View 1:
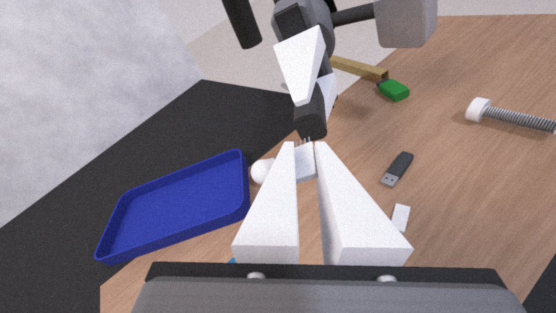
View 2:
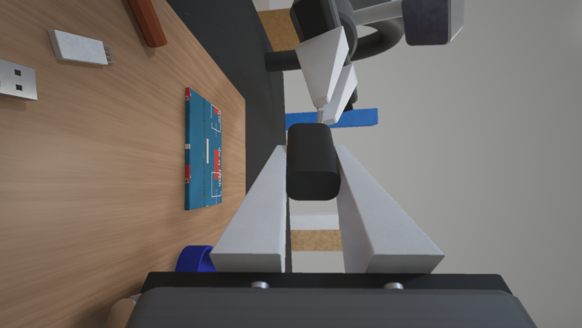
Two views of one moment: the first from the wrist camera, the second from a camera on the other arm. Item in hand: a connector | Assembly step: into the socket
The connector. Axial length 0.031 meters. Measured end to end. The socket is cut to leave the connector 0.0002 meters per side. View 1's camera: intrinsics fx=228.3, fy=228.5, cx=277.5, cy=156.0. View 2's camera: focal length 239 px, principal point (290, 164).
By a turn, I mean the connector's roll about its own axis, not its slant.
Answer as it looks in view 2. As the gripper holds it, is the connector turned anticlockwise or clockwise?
Clockwise
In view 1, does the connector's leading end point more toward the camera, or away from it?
Away
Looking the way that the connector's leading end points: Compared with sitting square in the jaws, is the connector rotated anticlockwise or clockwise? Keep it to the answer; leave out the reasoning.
Anticlockwise
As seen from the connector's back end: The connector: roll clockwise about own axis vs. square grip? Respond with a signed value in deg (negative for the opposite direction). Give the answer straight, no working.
-25
